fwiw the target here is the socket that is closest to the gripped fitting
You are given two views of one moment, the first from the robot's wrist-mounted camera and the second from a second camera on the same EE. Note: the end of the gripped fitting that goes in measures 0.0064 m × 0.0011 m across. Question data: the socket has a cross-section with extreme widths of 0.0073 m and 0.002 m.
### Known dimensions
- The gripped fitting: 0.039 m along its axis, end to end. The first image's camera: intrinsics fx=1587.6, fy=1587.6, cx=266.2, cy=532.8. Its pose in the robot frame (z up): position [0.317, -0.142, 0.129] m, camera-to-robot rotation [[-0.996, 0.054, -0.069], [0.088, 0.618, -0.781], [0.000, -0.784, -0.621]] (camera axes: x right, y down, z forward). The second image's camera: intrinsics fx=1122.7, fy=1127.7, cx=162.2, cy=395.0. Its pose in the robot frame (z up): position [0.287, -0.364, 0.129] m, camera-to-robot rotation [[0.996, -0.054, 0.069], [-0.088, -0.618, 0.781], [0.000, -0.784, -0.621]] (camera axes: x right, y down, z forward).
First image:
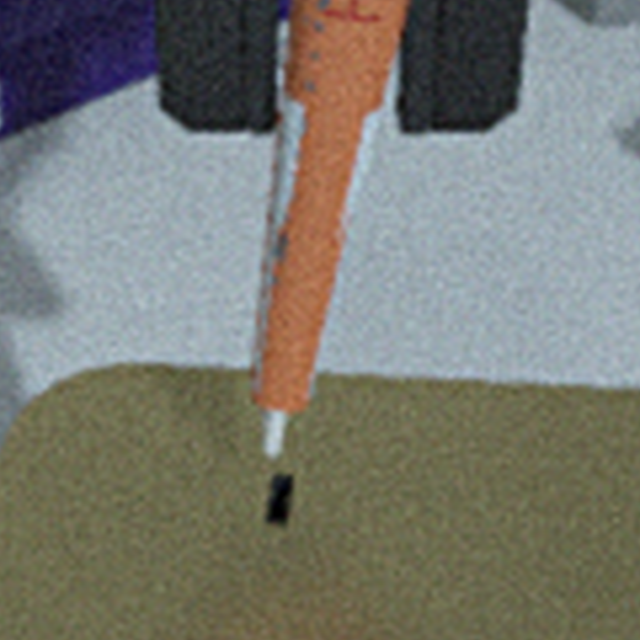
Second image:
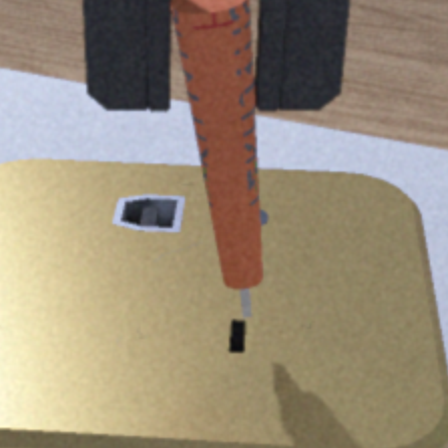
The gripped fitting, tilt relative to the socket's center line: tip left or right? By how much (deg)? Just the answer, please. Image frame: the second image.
Right, 8°

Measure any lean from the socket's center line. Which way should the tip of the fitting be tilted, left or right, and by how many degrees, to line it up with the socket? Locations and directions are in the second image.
Left, 8 degrees

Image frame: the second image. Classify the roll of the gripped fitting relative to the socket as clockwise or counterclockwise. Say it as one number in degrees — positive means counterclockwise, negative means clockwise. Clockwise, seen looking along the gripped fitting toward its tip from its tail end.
5

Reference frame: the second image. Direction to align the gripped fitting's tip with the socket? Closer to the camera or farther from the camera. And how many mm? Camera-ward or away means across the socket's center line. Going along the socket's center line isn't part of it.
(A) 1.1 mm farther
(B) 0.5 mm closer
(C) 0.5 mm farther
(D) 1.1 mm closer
A

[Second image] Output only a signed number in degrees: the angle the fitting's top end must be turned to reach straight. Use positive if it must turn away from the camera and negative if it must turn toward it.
3

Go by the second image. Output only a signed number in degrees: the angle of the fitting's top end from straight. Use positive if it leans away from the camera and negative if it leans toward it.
-3
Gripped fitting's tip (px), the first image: (271, 434)
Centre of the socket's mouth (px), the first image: (279, 498)
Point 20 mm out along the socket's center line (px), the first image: (281, 293)
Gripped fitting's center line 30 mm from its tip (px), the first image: (331, 89)
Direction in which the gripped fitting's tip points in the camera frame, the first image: [-0.14, 0.80, 0.58]
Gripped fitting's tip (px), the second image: (246, 302)
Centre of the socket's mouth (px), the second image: (237, 336)
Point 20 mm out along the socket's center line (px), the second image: (244, 193)
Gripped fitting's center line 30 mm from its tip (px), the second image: (218, 70)
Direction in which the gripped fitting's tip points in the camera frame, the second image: [0.14, 0.75, 0.64]
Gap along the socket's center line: 5.9 mm
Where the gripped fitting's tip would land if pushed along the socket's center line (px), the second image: (244, 341)
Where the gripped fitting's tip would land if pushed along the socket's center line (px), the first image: (271, 490)

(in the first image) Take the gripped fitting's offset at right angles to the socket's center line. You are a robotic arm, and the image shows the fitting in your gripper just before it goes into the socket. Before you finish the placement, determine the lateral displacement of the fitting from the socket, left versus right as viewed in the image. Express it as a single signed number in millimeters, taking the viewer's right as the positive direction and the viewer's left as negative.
-0.8 mm

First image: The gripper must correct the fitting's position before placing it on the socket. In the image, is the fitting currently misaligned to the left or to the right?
To the left
